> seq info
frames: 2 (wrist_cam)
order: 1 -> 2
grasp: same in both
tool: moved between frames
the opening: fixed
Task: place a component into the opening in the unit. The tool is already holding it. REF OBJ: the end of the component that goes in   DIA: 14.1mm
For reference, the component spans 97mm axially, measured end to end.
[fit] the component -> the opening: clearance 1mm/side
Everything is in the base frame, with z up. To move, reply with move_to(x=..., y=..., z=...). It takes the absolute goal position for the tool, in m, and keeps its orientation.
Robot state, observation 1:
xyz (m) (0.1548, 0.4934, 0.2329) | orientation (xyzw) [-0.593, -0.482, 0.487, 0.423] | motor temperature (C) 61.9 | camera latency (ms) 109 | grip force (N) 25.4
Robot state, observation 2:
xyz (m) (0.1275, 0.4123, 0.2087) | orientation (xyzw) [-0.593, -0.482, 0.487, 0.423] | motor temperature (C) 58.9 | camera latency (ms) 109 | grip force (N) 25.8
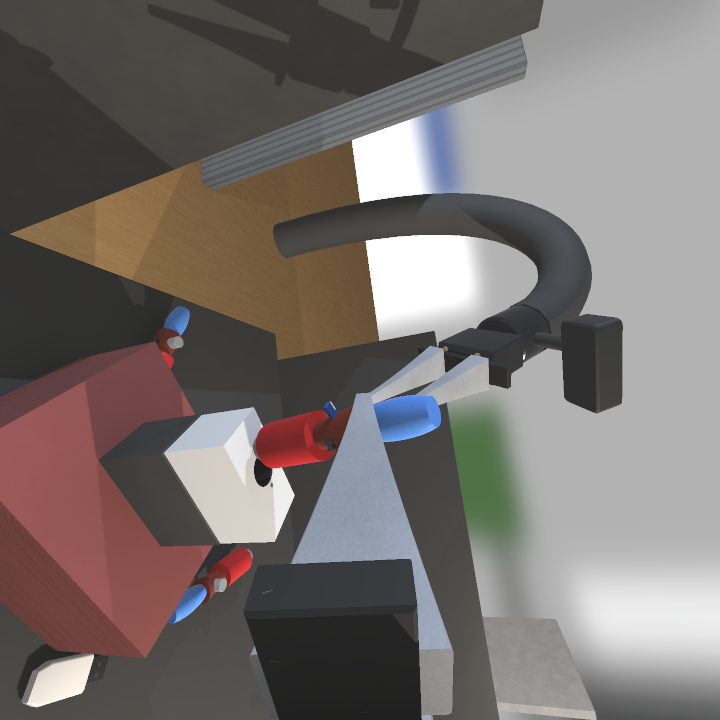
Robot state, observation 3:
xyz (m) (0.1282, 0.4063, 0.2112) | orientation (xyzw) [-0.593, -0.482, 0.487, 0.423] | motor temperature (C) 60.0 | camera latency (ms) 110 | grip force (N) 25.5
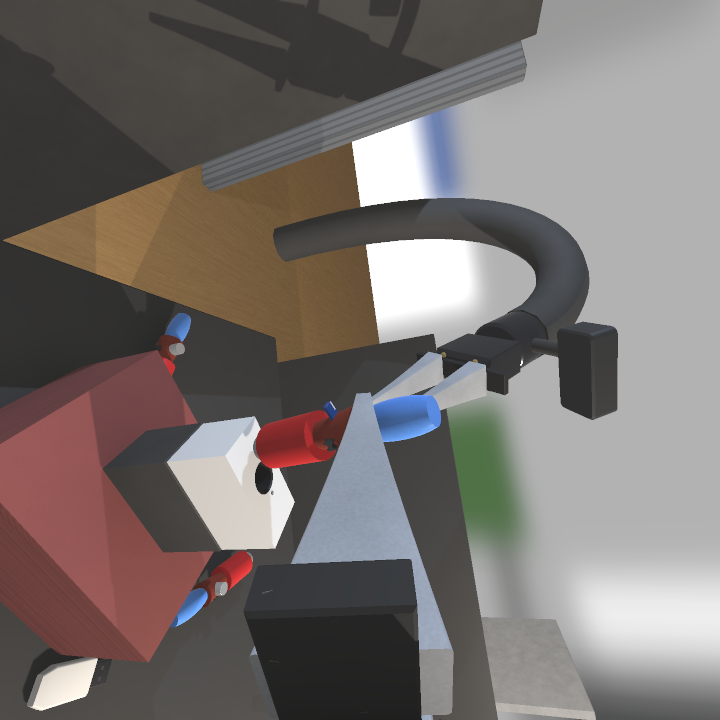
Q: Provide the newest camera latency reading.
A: 110 ms
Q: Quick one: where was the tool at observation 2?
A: (0.1275, 0.4123, 0.2087)
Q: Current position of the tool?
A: (0.1282, 0.4063, 0.2112)
